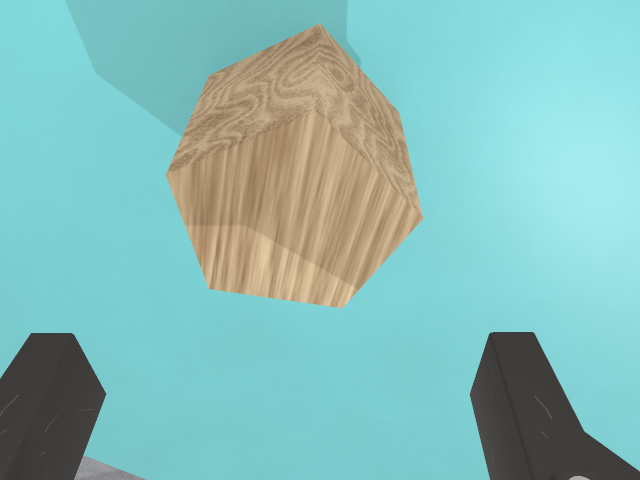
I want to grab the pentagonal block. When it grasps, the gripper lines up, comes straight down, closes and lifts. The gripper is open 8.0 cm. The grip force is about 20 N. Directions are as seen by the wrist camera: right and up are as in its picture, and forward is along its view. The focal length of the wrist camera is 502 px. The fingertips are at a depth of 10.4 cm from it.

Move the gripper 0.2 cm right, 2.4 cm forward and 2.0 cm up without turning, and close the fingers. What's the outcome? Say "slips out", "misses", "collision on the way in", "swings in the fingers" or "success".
slips out

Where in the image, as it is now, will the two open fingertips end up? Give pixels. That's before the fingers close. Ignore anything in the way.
[140, 264] and [455, 262]

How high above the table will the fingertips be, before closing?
1.7 cm
